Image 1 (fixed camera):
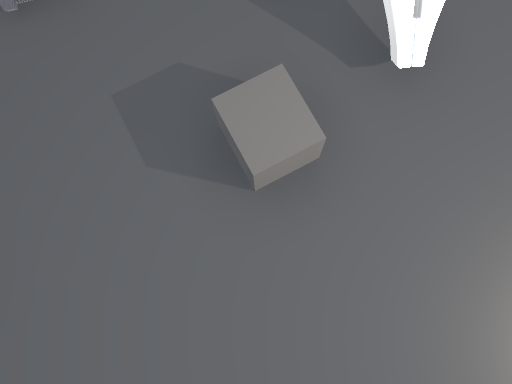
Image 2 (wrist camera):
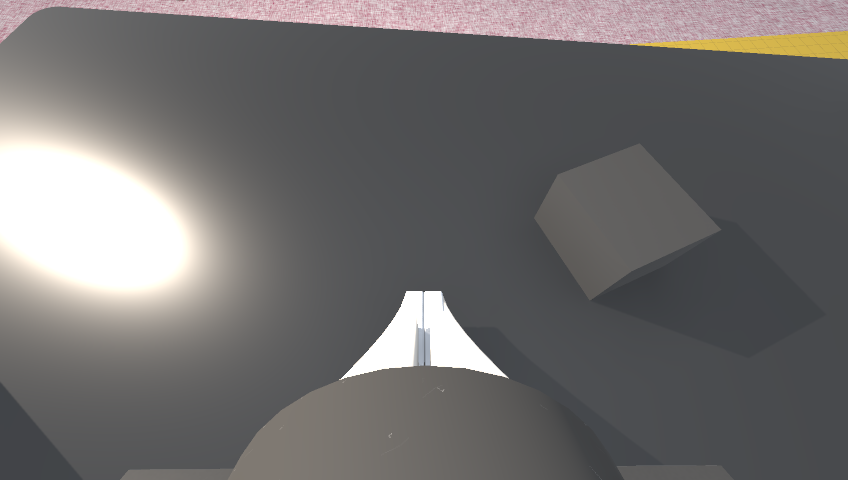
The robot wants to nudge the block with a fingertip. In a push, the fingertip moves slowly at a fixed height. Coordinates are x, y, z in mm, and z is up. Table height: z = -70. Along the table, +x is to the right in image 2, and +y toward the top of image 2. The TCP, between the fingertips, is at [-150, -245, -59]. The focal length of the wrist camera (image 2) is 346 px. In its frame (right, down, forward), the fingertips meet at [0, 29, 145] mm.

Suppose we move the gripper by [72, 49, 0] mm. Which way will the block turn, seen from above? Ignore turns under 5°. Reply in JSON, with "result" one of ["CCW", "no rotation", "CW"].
{"result": "CW"}
